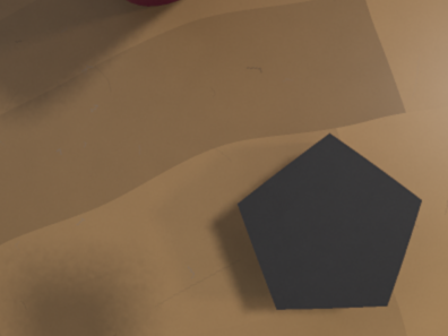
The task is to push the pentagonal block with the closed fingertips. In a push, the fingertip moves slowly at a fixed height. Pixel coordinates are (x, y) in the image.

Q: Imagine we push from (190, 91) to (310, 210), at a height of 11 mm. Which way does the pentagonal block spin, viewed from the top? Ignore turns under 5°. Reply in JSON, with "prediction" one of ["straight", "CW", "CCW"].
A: {"prediction": "straight"}
